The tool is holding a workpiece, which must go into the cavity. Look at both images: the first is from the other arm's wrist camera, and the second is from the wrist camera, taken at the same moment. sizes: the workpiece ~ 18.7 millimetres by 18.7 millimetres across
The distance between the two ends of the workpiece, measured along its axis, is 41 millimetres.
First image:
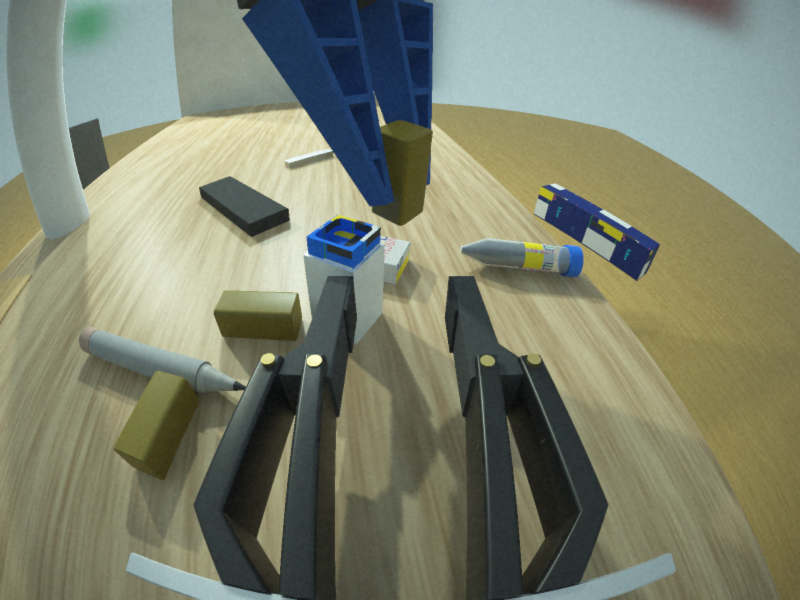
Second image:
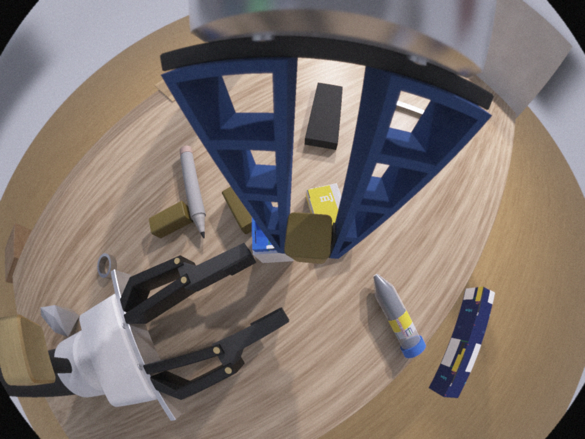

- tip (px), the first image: (397, 211)
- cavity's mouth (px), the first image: (344, 231)
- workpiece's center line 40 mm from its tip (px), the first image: (403, 132)
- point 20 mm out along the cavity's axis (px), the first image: (342, 189)
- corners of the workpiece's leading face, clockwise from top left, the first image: (370, 211), (394, 197), (423, 210), (401, 227)
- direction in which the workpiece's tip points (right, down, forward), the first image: [-0.07, 0.68, 0.73]
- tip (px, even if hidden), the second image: (311, 247)
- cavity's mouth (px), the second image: (270, 229)
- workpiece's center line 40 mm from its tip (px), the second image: (308, 235)
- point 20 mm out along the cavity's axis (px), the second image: (266, 219)
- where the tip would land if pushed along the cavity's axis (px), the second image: (310, 248)
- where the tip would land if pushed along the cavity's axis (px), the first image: (397, 217)
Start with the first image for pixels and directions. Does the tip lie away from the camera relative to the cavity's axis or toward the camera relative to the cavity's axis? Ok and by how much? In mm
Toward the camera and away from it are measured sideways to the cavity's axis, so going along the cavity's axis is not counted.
away, 14 mm
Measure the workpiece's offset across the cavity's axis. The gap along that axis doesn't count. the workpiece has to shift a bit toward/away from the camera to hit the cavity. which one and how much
toward, 14 mm
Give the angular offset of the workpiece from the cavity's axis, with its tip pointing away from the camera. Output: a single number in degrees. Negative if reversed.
7
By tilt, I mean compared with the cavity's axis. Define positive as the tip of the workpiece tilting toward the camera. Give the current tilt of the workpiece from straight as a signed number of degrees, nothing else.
-7
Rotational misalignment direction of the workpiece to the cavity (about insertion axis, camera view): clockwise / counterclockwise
clockwise
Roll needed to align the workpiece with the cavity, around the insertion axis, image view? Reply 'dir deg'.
ccw 10
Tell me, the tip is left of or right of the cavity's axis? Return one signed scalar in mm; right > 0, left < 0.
24
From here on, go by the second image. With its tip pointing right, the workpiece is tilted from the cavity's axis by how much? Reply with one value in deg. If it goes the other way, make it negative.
6
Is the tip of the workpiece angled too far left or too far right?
Too far right
